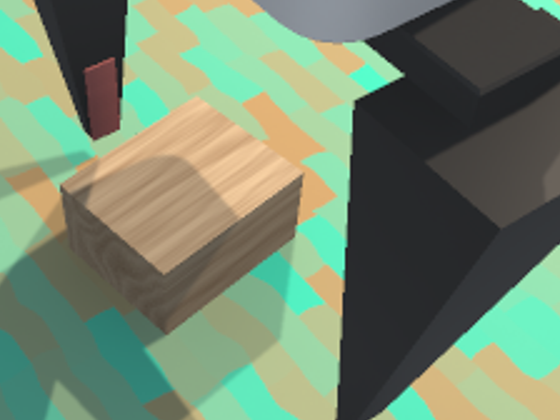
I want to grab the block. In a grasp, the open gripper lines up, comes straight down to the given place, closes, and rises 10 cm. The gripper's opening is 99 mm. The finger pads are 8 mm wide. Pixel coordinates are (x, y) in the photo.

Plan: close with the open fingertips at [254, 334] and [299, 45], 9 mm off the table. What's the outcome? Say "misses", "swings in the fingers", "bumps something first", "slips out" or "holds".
slips out
